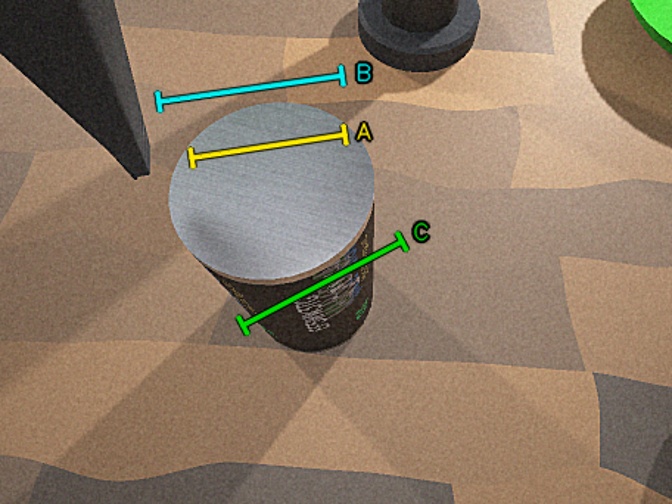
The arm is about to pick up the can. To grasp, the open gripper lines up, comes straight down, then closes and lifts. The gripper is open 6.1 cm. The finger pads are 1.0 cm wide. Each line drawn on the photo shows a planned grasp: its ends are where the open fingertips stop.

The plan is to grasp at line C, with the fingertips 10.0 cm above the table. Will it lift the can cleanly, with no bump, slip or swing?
No.
